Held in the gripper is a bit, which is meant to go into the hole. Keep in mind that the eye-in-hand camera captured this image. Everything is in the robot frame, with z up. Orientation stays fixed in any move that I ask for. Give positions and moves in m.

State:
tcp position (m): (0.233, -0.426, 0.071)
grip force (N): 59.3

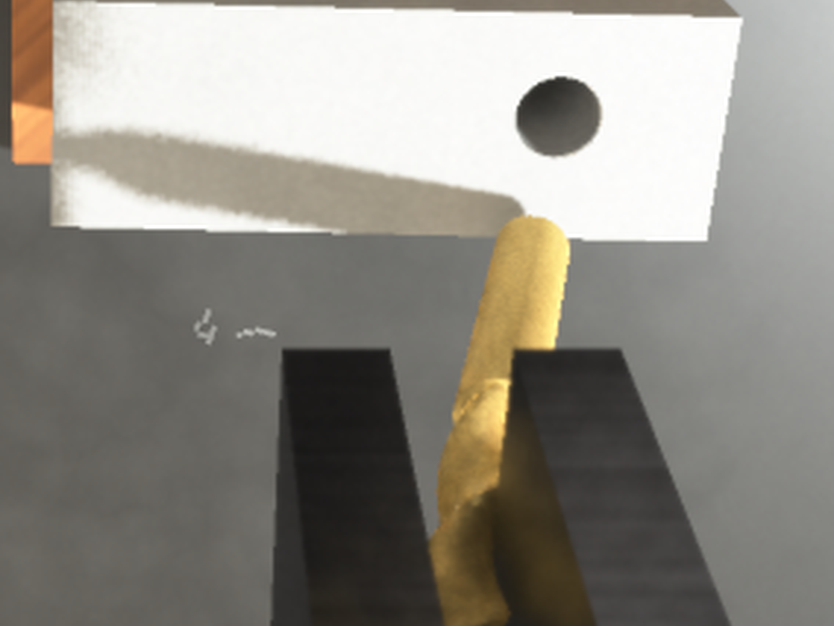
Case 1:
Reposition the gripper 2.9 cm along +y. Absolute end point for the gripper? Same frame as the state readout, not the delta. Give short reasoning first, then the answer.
Now at (0.233, -0.426, 0.071)
Move by (0.000, 0.029, 0.000)
x: 0.233 + 0.000 = 0.233
y: -0.426 + 0.029 = -0.397
z: 0.071 + 0.000 = 0.071
Answer: (0.233, -0.397, 0.071)
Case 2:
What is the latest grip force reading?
59.3 N
